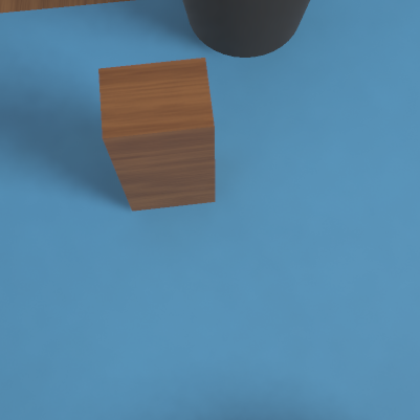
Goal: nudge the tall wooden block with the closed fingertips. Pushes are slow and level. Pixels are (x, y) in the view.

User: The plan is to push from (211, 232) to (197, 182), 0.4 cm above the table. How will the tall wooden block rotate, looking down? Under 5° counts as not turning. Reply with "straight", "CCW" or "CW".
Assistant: CCW

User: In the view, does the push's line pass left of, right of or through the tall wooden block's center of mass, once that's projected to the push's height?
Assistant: Right of it
